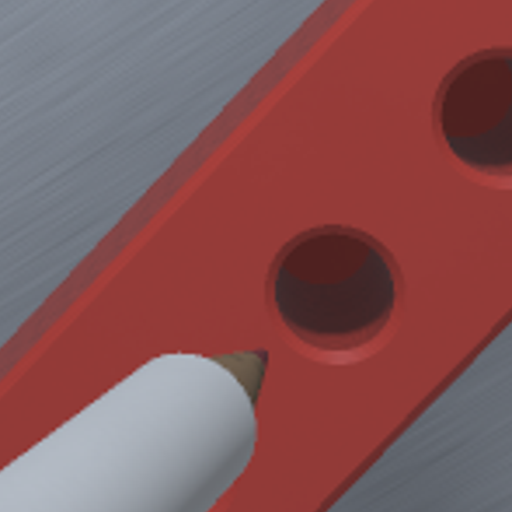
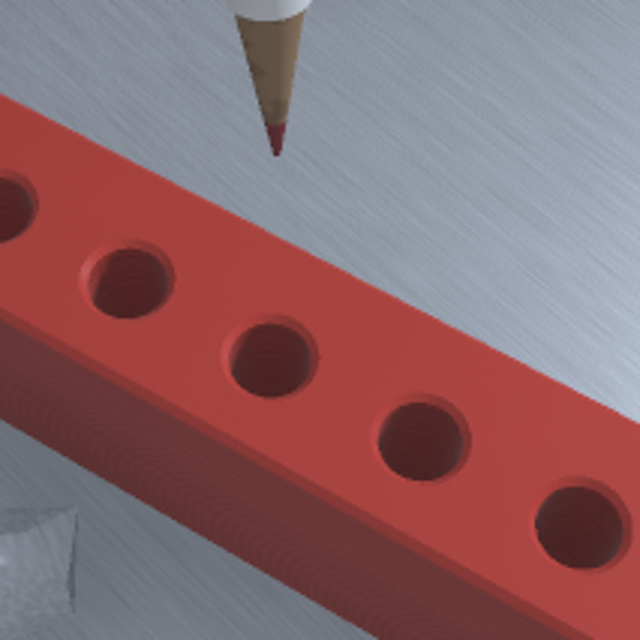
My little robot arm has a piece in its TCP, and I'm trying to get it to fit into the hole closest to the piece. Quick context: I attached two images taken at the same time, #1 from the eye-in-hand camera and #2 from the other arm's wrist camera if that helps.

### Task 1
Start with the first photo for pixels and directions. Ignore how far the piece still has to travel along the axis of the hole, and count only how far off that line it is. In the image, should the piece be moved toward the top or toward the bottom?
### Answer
Bottom
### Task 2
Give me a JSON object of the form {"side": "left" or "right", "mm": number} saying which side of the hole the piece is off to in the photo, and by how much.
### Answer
{"side": "left", "mm": 8.5}
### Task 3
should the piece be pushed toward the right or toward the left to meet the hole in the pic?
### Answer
toward the right
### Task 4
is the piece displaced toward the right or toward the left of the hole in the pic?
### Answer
toward the left
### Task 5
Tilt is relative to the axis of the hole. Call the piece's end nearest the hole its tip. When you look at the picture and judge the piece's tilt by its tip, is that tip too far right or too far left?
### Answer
The tip is too far right.
